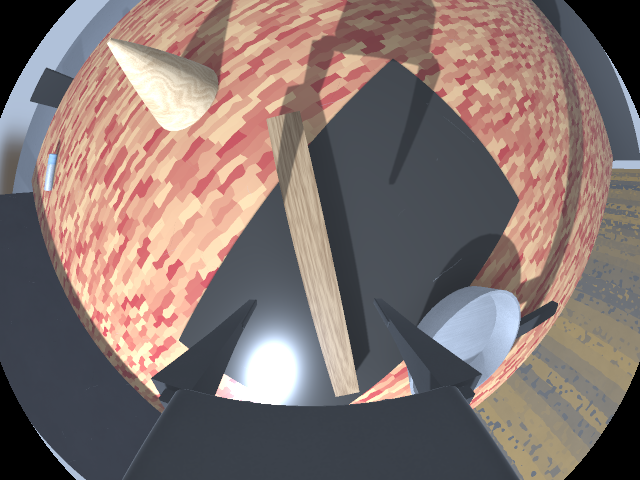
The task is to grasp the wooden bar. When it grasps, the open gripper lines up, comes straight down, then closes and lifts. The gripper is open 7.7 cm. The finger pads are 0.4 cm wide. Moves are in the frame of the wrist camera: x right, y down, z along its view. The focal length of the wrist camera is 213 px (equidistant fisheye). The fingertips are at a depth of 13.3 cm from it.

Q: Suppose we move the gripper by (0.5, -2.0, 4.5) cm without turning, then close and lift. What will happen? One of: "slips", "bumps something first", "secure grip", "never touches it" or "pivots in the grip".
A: secure grip

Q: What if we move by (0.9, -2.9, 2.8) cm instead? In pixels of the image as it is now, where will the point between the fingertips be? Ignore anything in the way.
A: (328, 255)

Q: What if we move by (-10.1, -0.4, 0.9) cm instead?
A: (187, 286)

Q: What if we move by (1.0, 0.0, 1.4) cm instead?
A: (330, 297)

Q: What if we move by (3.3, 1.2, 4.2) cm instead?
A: (354, 301)

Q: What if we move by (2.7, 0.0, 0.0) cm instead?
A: (357, 302)

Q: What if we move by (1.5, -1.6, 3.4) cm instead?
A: (335, 270)

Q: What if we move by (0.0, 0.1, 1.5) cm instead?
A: (315, 298)

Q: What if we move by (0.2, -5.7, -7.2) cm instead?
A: (315, 182)
